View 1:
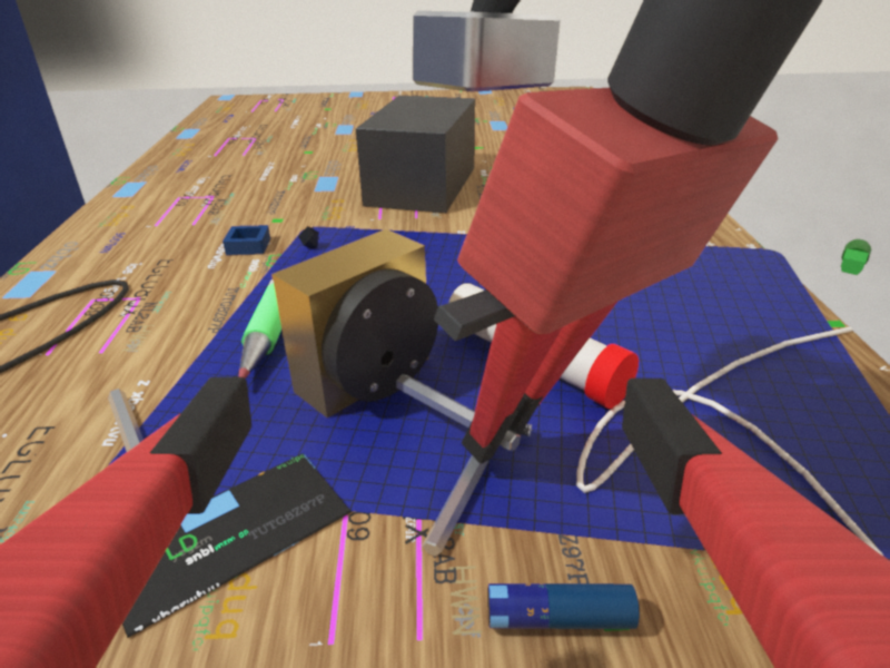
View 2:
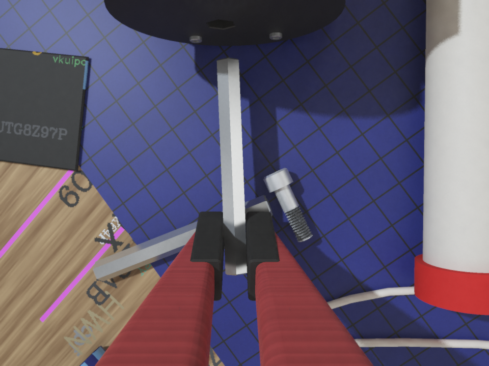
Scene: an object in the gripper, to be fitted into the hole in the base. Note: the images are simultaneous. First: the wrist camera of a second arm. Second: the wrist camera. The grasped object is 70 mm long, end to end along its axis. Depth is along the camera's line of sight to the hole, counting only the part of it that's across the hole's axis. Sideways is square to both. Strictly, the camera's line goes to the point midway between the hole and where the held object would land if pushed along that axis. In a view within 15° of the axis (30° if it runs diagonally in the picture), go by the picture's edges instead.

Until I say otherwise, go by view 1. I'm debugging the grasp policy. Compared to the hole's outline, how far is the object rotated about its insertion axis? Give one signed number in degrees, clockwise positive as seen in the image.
7°
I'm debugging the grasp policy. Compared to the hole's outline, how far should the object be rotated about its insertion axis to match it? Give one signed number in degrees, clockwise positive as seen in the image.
-7°
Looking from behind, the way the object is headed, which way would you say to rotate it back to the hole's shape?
Counterclockwise.
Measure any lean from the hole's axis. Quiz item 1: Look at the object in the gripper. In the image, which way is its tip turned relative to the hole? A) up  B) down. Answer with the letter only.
B
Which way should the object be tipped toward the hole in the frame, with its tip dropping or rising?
rising
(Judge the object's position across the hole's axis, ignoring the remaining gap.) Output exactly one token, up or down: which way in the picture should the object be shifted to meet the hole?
up
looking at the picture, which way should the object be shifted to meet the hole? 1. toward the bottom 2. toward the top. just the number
2
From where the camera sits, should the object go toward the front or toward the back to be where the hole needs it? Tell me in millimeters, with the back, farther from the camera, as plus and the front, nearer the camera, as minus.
-7.8 mm
